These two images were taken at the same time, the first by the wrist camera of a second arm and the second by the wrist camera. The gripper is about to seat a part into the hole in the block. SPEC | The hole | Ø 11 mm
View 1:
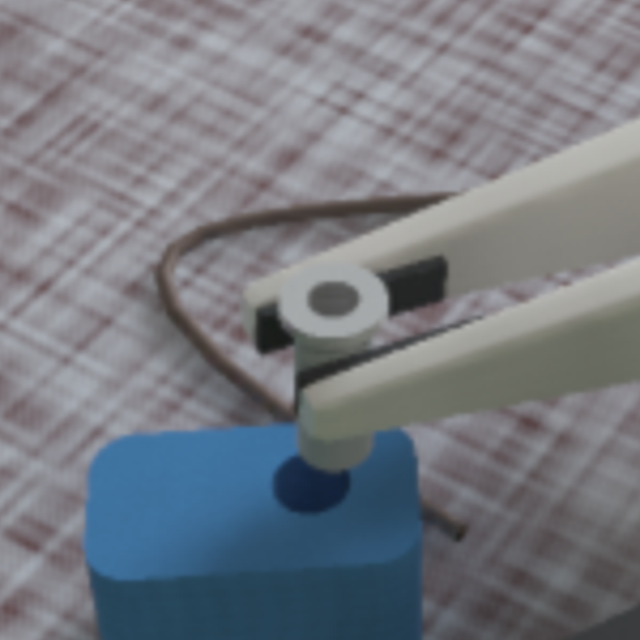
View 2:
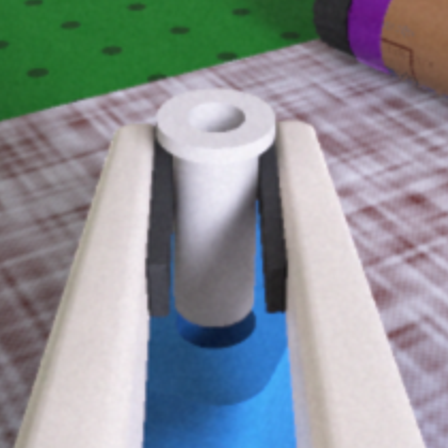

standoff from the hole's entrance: 6.8 mm
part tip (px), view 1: (335, 442)
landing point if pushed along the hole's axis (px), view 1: (336, 473)
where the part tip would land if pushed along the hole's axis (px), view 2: (214, 340)
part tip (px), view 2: (214, 299)
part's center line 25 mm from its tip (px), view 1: (333, 313)
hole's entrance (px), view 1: (311, 482)
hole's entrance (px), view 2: (216, 321)
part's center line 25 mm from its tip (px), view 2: (215, 136)

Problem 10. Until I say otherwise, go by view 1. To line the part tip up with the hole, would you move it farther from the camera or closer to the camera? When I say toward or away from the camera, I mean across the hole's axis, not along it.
closer

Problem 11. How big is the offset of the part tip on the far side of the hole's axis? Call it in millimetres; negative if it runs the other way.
1.2
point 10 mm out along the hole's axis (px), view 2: (215, 262)

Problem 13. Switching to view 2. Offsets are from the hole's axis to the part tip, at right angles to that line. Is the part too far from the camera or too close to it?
Too close to the camera, by 3.8 mm.

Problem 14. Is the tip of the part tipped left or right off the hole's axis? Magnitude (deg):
left, 1.2°
